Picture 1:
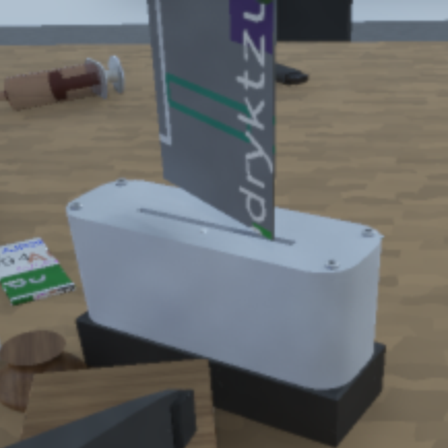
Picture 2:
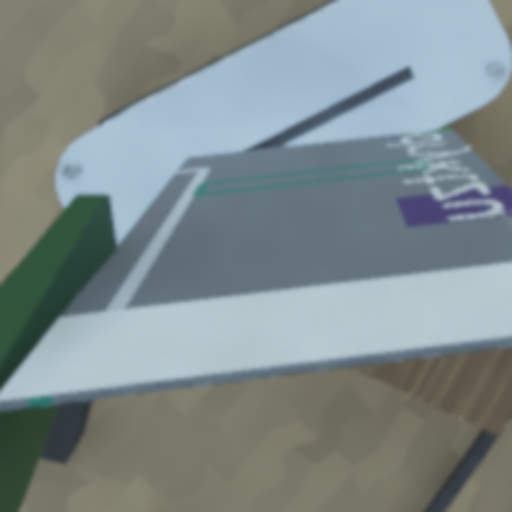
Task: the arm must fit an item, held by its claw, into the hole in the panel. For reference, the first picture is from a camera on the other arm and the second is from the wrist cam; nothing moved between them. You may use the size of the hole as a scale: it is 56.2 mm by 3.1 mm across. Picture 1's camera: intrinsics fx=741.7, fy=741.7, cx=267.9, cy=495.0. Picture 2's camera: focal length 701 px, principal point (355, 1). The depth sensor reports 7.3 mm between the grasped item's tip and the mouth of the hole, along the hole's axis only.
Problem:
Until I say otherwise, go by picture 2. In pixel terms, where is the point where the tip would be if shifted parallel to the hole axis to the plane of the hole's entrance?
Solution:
(321, 136)
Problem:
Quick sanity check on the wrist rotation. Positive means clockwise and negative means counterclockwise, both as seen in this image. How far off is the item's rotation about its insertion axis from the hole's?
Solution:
21.5°
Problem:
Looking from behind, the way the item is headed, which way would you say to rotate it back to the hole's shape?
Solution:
Counterclockwise.
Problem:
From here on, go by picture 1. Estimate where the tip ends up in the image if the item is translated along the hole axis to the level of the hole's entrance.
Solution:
(217, 232)
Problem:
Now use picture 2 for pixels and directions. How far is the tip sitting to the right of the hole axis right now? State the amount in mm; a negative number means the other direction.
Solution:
+5
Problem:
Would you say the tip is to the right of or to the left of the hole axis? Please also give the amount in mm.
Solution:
Right, 5 mm
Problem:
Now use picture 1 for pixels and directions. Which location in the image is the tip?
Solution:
(215, 207)
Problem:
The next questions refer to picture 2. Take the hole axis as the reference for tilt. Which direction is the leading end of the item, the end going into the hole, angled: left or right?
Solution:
left
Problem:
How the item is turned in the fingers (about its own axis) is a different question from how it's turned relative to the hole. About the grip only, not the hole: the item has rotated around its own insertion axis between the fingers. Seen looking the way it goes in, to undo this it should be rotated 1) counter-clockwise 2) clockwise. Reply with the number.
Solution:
2
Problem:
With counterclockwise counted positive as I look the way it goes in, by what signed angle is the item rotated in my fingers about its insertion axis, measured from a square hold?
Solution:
5.5°
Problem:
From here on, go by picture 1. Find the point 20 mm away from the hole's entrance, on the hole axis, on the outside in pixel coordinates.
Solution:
(205, 155)
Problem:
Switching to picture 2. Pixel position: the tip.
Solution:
(320, 144)
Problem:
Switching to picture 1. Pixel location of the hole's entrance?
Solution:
(212, 225)
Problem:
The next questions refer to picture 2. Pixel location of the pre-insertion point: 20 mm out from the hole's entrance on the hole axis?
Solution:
(289, 154)
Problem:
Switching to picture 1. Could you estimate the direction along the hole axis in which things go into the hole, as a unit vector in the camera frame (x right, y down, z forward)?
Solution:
[0.03, 0.73, 0.68]
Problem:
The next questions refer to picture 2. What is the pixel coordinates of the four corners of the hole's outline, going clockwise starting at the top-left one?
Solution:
(177, 184), (409, 65), (415, 77), (183, 196)
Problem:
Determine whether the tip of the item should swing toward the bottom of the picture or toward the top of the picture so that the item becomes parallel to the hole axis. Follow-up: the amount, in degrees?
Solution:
Up, 1.2°
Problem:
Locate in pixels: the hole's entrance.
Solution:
(296, 131)
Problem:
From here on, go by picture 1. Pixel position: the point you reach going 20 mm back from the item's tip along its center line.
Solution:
(211, 133)
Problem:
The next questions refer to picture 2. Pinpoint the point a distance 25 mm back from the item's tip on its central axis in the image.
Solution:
(321, 175)
